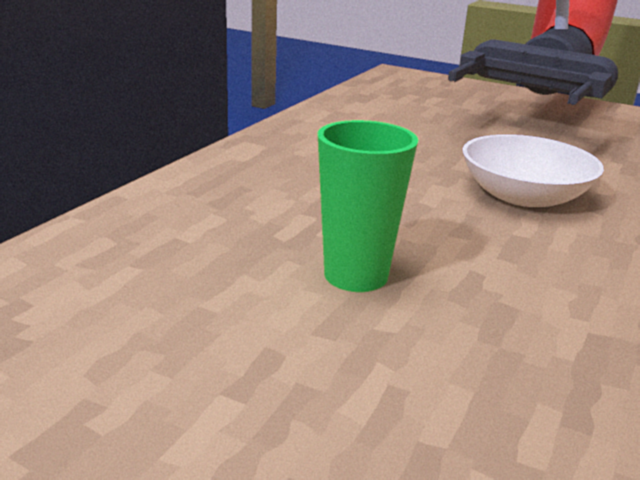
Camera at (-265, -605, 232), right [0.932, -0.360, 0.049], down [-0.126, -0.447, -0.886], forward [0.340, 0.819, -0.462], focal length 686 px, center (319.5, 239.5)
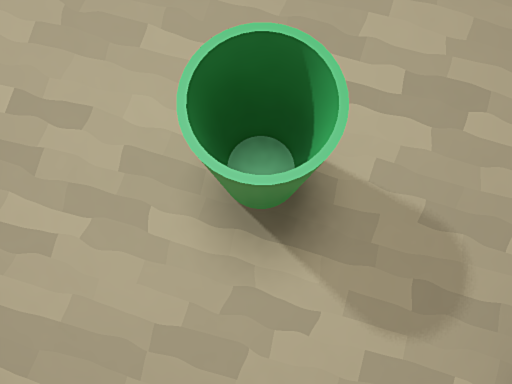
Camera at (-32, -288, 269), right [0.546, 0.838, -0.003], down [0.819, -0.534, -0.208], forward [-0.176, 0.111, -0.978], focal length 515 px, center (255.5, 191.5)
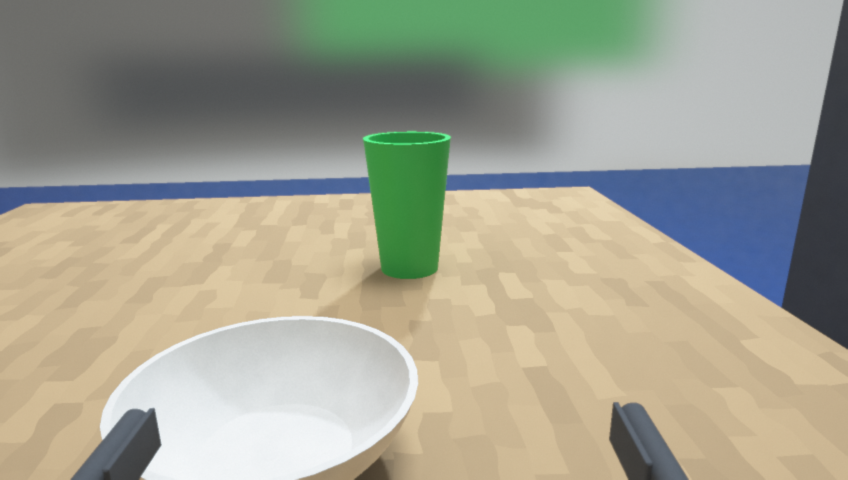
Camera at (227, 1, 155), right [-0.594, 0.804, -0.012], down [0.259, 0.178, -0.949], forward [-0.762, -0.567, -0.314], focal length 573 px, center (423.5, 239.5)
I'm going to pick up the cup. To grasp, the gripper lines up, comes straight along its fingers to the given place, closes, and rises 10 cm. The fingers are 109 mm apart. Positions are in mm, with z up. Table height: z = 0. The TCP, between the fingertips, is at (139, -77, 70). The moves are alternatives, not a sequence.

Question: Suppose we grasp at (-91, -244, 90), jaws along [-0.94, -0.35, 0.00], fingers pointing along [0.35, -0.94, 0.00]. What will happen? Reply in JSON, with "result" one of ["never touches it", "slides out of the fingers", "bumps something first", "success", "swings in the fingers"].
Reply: {"result": "success"}

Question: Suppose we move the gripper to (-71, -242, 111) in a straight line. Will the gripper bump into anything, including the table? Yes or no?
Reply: No

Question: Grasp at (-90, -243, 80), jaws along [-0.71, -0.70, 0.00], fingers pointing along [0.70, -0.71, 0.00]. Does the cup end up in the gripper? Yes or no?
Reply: Yes

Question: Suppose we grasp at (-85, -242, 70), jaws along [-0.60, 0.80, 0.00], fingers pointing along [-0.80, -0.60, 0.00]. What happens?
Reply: It's held firmly, and lifts cleanly.

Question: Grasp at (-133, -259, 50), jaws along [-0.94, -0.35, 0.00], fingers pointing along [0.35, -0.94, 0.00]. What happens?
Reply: A finger hits the cup on the way in.

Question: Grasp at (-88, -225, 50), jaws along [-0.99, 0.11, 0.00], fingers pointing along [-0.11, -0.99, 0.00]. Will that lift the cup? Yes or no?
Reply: No

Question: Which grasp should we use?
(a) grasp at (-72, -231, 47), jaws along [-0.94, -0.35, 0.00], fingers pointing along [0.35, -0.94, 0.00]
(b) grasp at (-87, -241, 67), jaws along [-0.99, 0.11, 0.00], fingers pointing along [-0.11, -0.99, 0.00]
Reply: (b)

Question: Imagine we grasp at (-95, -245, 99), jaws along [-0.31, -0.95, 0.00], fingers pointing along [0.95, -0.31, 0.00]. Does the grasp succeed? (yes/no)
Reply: yes

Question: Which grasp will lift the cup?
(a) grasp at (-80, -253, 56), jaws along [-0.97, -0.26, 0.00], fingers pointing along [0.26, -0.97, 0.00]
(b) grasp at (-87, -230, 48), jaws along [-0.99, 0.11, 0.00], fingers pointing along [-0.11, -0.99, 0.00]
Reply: (a)

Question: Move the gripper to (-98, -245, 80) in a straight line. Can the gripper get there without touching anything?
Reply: Yes
